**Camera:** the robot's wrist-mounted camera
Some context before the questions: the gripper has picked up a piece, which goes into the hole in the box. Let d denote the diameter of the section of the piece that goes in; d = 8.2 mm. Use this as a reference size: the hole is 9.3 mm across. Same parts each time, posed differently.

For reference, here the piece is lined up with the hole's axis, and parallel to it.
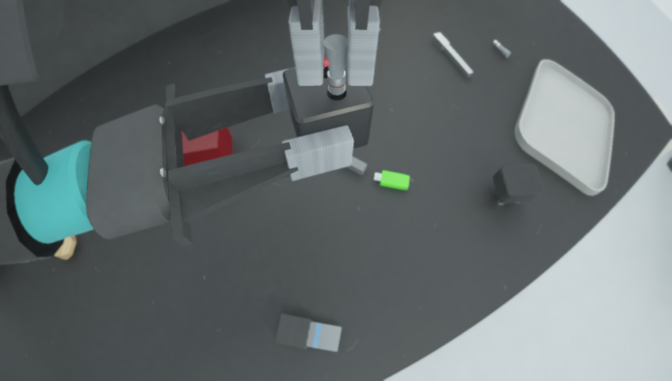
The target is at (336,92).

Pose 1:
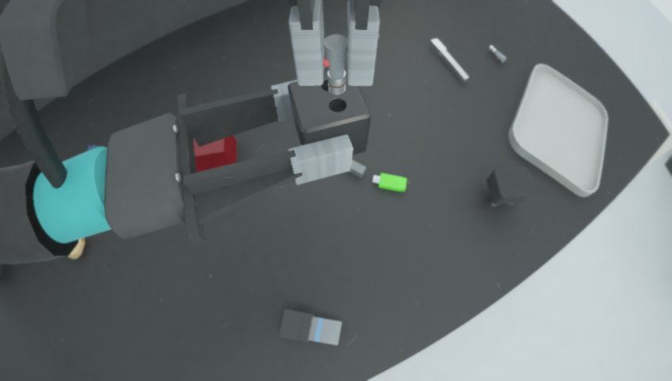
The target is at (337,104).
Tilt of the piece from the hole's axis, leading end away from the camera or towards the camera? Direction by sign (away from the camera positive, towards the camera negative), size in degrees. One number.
0.3
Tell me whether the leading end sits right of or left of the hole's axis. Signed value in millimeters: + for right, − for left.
0

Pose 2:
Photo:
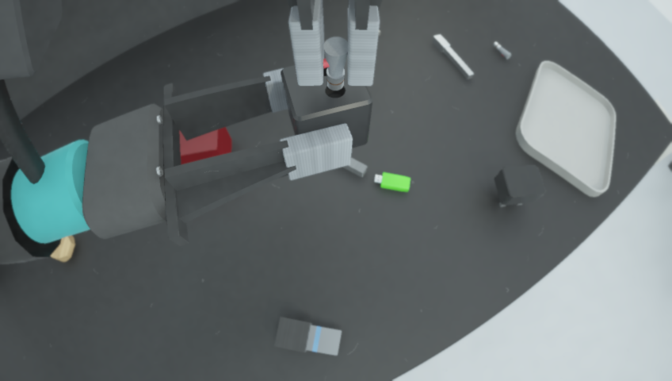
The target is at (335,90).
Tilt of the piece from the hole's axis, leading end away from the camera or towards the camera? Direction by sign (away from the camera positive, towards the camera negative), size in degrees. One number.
12.0
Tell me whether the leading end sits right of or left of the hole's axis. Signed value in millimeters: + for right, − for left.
0

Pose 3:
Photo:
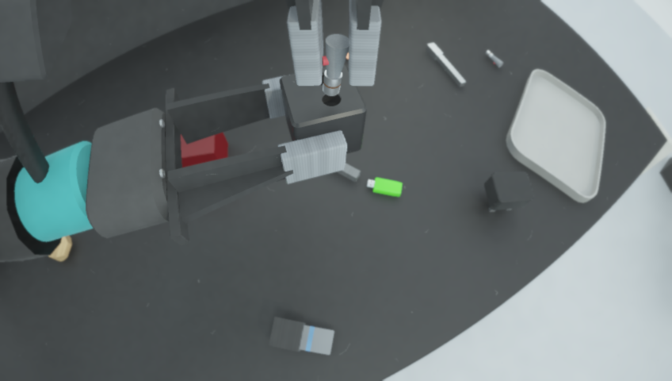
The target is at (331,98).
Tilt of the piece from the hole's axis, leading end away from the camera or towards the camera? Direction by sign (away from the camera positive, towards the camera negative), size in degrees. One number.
-1.1
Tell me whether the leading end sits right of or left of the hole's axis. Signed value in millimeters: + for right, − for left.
0

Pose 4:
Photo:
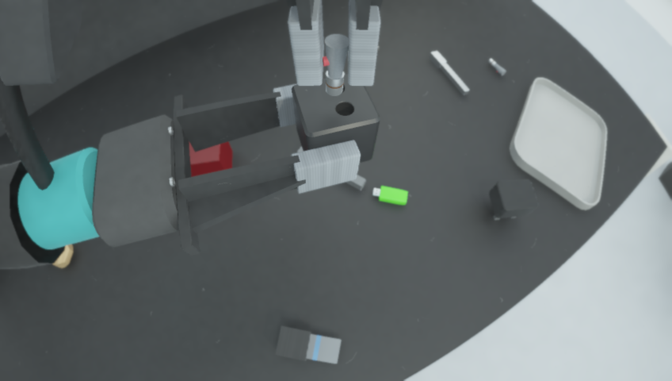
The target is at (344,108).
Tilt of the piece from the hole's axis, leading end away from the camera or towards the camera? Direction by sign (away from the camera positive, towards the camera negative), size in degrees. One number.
0.0
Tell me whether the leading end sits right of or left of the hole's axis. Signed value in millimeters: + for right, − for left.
-6

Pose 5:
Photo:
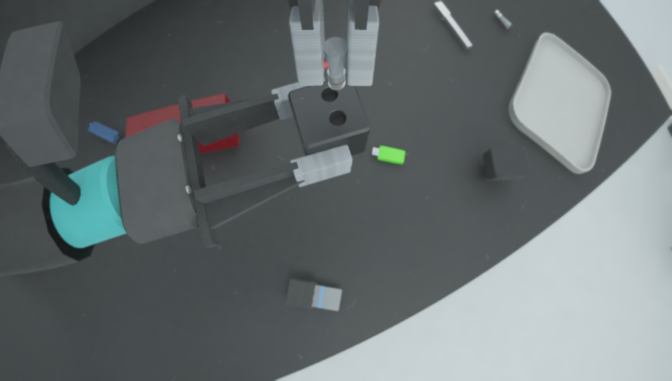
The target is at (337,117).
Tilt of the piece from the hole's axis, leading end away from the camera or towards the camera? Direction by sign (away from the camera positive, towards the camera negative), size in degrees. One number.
0.0
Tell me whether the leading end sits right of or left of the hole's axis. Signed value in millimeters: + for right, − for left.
0
